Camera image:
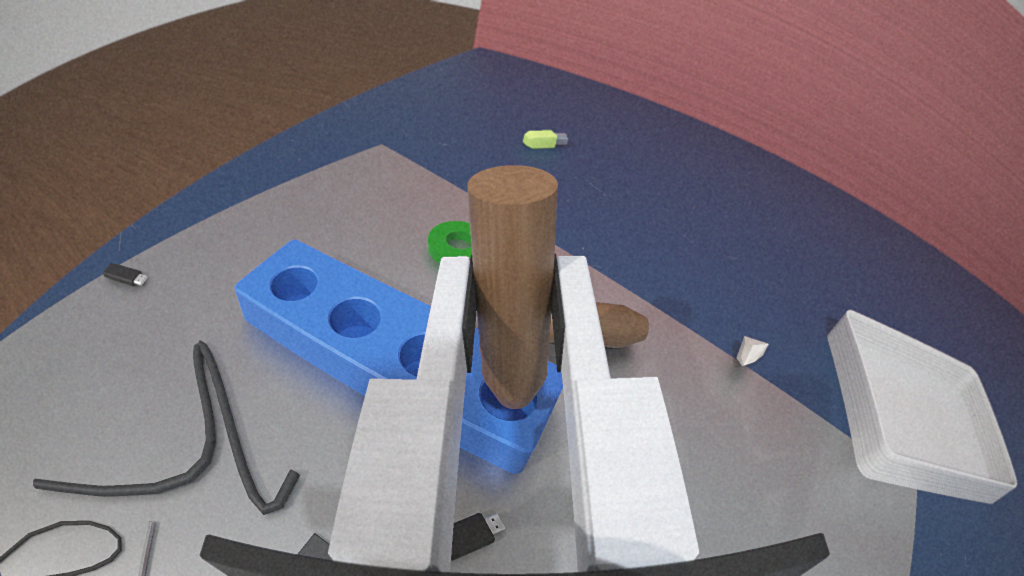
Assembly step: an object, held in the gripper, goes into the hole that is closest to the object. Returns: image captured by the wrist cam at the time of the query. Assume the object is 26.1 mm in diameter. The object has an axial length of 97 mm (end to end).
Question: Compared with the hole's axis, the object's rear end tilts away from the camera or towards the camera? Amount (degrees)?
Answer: 1° away
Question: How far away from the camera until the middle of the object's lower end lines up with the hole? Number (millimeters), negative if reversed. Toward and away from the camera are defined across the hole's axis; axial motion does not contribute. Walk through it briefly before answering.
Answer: Lower end at (515, 394), hole at (509, 394)
Gap along the axis ≈ 13.6 mm
Pushed straight in, it lands at (509, 411)
Its miss has a component of 15.4 px towards the camera
Scale that way ≈ 1.83 px/mm
Offset = 15.4 / 1.83 = 8.4 mm
Final answer: 8.4
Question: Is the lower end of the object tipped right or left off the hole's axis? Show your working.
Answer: Lower end at (515, 394)
50 mm back along its center line: (514, 305)
If it were straight, that would be at (542, 315)
The difference has a component of 30.2 px left
At about 2.9 px/mm, that's 30.2 / 2.9 = 10.4 mm
Its rear end leans asin(10.4 / 50) = 12° that way, so its lower end points right
Final answer: right
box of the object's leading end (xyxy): [497, 381, 533, 409]
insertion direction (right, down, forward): [-0.18, 0.71, 0.68]
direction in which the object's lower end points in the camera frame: [0.01, 0.78, 0.63]
